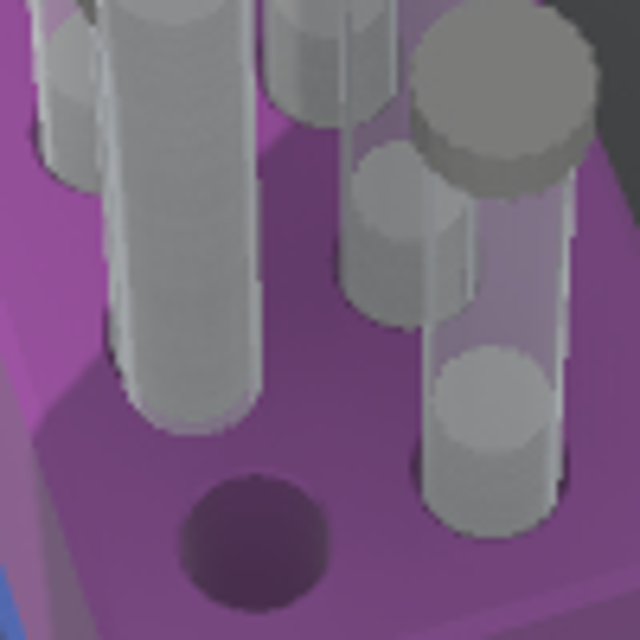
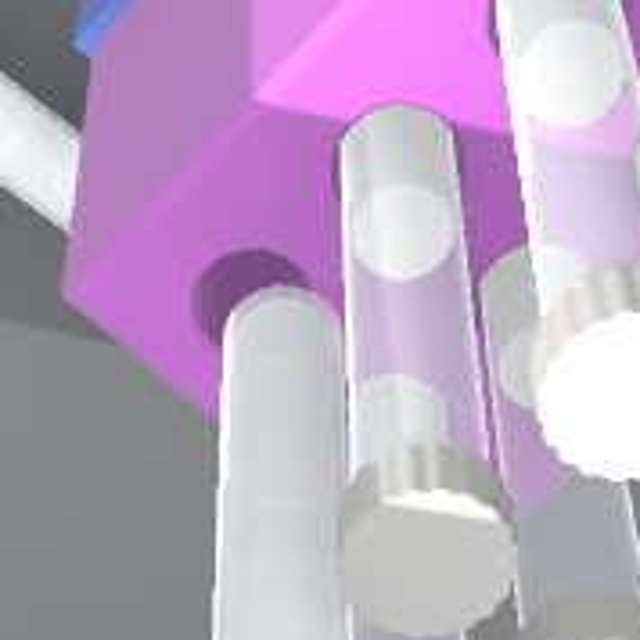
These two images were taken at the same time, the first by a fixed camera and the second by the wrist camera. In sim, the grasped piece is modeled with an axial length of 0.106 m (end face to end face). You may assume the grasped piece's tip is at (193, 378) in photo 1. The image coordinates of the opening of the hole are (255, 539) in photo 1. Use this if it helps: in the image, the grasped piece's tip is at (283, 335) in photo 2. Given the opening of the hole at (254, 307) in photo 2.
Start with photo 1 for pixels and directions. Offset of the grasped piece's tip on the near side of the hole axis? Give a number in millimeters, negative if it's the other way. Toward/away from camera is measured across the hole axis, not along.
-5.7
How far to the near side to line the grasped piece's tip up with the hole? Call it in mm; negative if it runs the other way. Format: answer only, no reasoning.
5.7
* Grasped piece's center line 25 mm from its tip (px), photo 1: (185, 214)
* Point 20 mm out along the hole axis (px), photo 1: (251, 417)
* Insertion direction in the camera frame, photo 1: [0.04, 0.61, 0.80]
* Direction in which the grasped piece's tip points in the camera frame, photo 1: [0.04, 0.61, 0.80]
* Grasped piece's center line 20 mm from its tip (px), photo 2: (283, 466)
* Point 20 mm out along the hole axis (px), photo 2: (252, 425)
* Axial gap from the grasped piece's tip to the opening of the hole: 15.7 mm
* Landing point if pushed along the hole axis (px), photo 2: (283, 244)
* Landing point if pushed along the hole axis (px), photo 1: (198, 475)
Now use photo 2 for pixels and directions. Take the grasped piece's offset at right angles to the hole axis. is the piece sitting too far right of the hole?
yes
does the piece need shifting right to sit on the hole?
no
